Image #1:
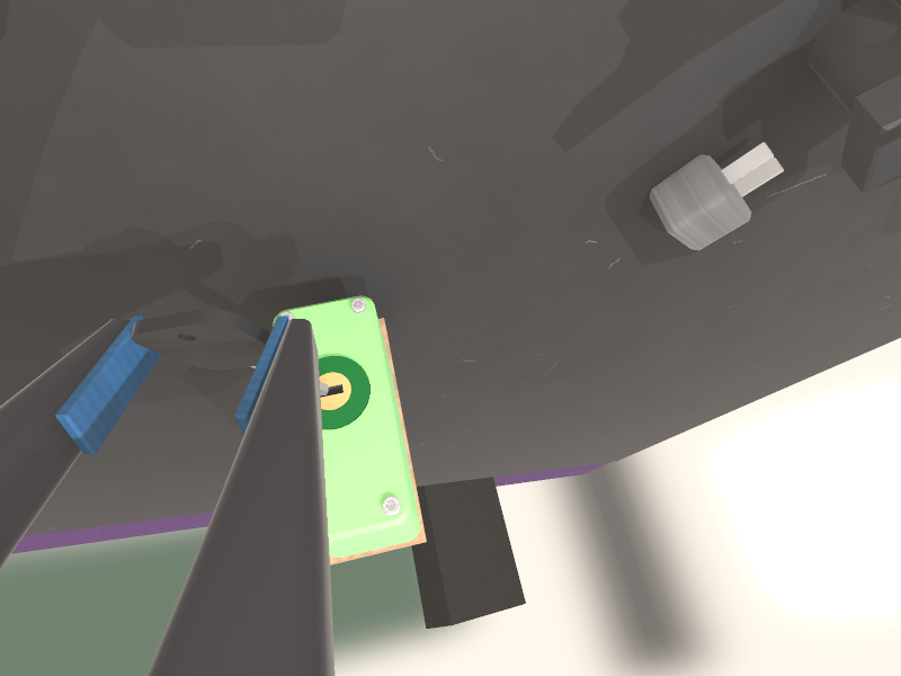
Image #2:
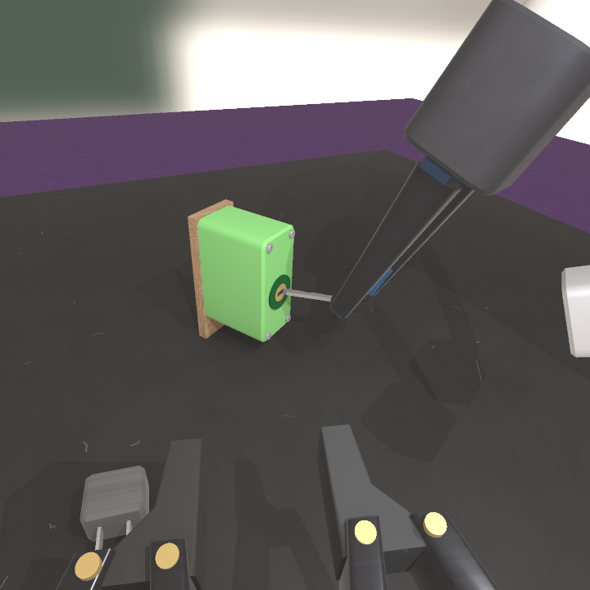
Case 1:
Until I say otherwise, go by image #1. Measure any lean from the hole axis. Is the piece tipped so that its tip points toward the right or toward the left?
Its tip points toward the right.

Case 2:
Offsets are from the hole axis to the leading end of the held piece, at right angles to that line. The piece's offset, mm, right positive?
-2.2 mm

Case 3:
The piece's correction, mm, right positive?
2.2 mm

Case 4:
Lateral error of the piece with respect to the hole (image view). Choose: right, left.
Left

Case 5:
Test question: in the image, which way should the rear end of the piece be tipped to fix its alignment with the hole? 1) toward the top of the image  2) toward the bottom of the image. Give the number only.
1

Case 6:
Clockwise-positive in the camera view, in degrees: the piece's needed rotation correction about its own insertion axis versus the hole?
-13°

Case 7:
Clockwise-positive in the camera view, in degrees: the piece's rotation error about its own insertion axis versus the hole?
13°
